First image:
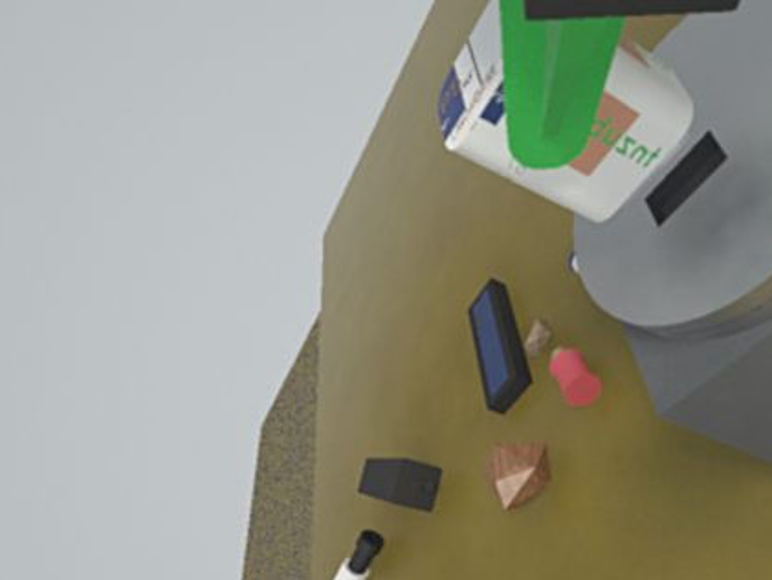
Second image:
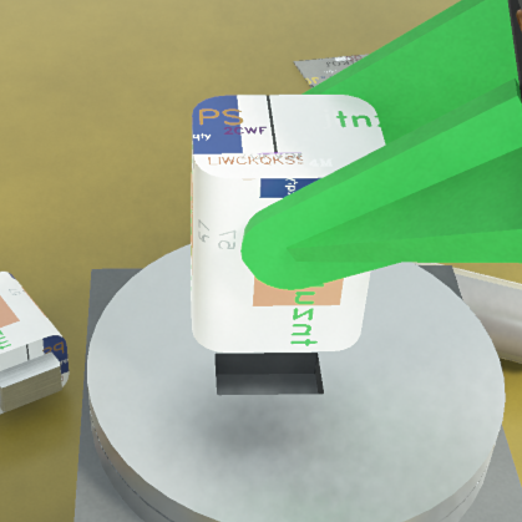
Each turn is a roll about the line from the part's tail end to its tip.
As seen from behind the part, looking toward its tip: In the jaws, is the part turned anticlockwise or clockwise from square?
Anticlockwise

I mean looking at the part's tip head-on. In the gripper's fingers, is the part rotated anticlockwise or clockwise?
Clockwise

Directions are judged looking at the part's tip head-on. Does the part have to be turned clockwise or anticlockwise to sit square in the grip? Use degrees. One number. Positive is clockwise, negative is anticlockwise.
-10.4

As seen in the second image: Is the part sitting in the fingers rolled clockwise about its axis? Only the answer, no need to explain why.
No
